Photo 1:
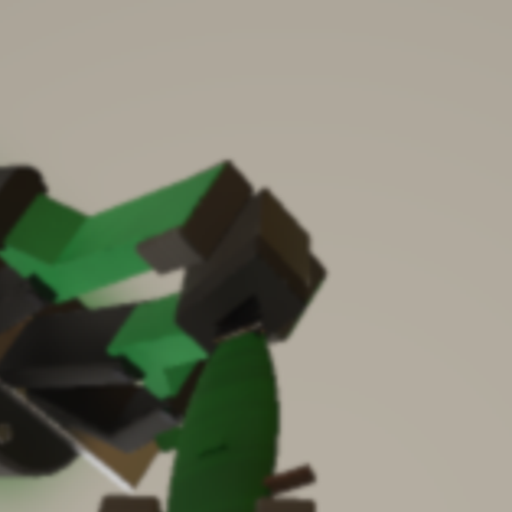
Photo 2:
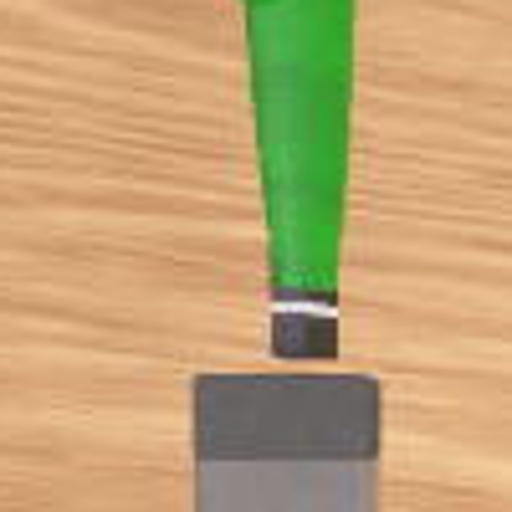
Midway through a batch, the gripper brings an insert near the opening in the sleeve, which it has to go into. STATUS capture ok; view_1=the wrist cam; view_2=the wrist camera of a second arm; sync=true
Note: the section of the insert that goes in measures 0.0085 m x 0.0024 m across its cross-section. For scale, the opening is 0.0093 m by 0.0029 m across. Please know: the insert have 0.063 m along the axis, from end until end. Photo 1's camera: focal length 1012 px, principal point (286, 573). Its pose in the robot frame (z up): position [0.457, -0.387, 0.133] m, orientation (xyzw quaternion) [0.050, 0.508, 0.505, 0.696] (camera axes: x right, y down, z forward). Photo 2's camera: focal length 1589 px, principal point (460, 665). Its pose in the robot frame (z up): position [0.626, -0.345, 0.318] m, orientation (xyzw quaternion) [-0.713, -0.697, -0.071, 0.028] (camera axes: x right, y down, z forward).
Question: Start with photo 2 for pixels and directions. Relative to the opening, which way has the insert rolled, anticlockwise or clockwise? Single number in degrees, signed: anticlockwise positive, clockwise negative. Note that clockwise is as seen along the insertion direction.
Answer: -17.3
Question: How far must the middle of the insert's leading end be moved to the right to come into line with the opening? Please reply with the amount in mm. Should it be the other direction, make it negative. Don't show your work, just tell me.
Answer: -1
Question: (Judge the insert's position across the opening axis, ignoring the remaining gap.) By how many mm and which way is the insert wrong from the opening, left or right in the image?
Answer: 1 mm right
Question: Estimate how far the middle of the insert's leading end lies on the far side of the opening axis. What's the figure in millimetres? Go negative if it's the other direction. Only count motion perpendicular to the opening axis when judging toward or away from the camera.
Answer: -1
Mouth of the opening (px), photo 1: (239, 315)
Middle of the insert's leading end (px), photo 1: (241, 326)
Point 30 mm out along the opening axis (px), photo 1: (224, 425)
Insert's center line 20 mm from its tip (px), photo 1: (232, 398)
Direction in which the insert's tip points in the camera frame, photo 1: [0.04, -0.71, 0.71]
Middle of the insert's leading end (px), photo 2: (308, 360)
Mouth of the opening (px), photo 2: (292, 376)
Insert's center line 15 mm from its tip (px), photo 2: (304, 158)
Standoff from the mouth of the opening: 1 mm
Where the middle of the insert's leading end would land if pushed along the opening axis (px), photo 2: (308, 376)
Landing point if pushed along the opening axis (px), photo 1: (242, 322)
